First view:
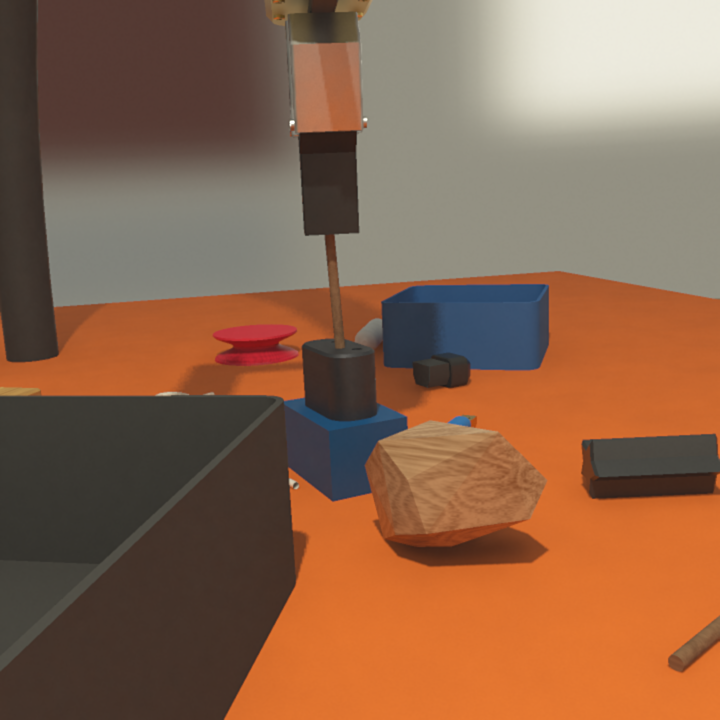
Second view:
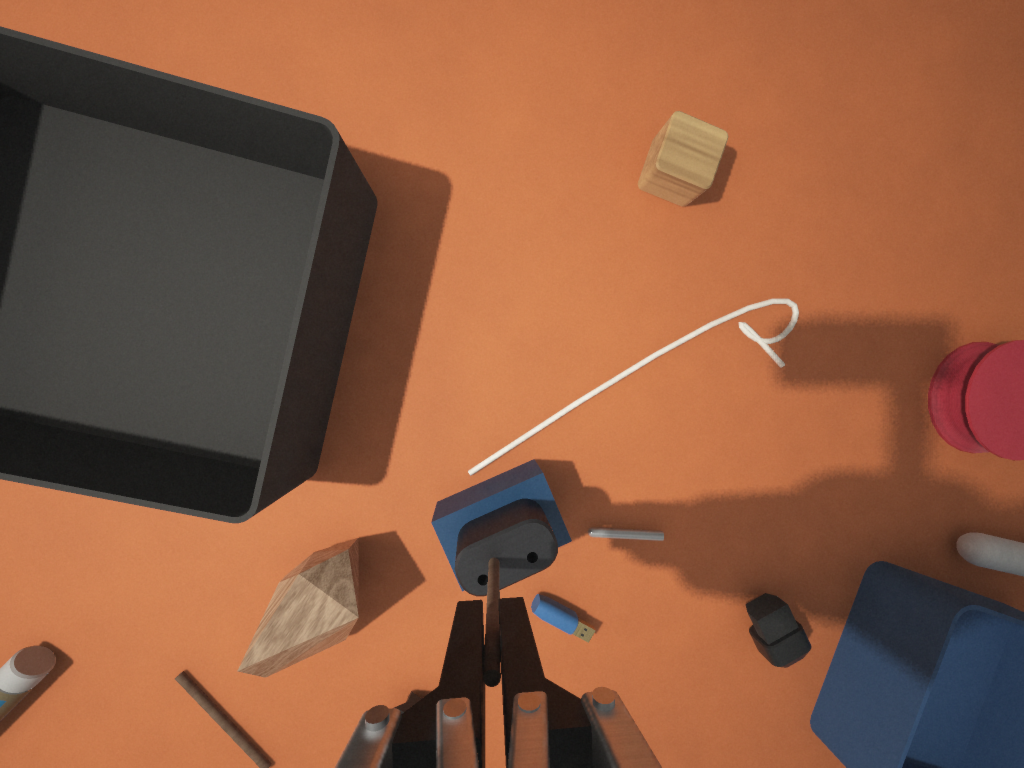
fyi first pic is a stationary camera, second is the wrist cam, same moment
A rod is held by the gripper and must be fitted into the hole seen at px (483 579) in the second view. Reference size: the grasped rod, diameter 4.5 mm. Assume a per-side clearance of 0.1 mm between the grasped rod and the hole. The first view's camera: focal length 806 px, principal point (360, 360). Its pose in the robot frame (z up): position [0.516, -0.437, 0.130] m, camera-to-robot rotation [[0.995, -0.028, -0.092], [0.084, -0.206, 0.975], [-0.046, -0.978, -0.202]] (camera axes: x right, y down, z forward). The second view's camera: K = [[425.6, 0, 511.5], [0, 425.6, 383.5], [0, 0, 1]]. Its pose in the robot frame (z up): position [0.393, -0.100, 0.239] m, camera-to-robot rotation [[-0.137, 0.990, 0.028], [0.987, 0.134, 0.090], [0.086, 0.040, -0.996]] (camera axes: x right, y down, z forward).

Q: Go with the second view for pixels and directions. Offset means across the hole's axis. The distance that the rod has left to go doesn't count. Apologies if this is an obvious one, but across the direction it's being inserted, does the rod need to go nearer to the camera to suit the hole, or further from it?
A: further

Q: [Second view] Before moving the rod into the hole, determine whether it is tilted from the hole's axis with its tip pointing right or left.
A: Right

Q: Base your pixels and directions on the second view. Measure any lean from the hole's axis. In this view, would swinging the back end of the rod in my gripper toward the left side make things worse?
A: Yes

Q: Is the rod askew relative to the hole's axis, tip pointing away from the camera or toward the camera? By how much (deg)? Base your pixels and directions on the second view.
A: Away, 3 degrees

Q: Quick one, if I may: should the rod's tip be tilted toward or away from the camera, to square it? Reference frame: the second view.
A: Toward

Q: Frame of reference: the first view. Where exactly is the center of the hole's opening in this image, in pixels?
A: (356, 349)

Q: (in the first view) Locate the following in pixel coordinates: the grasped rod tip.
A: (340, 347)

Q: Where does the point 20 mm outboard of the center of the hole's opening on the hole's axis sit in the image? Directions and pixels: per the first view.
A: (354, 304)

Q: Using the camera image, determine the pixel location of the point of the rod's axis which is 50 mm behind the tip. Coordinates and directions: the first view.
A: (329, 236)

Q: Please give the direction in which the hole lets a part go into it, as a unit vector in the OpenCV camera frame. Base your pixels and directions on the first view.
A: [0.05, 0.98, 0.20]

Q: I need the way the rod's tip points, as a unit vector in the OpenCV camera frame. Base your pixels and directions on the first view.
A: [0.09, 0.96, 0.25]

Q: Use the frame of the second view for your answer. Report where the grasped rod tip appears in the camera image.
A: (494, 562)

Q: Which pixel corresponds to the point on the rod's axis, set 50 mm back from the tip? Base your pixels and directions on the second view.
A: (492, 630)

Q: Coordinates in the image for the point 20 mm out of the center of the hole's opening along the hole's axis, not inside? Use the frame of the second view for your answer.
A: (484, 606)

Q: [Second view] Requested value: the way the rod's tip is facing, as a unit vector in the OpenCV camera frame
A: [-0.03, 0.00, 1.00]

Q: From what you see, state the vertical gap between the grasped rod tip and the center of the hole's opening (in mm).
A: 0.3 mm

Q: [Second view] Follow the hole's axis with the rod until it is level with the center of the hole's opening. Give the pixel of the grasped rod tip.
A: (494, 562)

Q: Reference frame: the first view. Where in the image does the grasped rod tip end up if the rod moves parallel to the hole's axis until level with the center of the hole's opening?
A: (340, 348)

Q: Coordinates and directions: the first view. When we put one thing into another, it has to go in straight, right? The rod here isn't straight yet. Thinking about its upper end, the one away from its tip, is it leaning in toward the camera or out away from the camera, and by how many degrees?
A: In toward the camera, 3 degrees.
